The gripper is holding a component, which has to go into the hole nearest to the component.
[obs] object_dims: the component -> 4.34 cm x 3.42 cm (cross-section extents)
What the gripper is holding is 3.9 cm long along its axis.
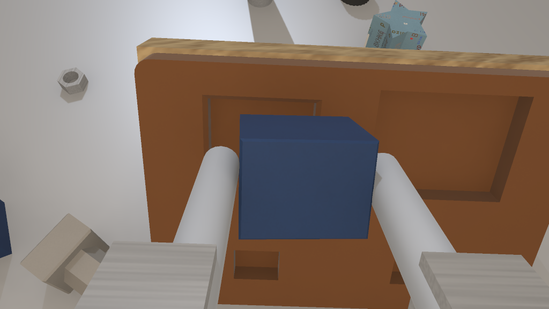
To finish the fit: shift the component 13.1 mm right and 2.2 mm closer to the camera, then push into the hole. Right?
No. That move goes the wrong way. Tilt the component's tail end 4.7° left and 7.7° farther from the camera, pivoting on its leading end. Move the component 13.1 mm left and 2.2 mm closer to the camera. Then guide it straight in.
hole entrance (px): x=260, y=142
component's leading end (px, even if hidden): x=292, y=156
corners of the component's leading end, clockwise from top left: x=241, y=115, x=345, y=118, x=338, y=193, x=240, y=192
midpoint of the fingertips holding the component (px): x=300, y=168
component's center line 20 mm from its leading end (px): x=299, y=172
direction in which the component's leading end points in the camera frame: [-0.08, -0.29, 0.95]
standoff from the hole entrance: 9.9 mm
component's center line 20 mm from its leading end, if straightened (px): x=294, y=179
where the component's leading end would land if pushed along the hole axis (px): x=291, y=146
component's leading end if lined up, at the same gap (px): x=260, y=151
